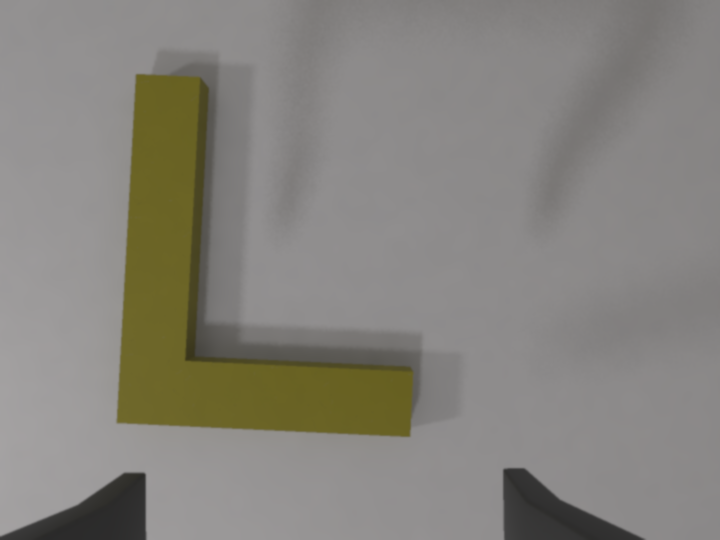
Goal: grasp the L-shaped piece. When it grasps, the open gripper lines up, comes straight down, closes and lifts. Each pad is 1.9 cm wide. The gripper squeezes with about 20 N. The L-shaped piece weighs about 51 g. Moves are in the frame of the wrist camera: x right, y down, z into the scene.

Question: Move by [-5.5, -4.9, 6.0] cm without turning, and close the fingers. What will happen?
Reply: It's held firmly, and lifts cleanly.

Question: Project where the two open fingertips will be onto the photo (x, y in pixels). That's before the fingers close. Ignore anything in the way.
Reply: [78, 304] and [315, 301]
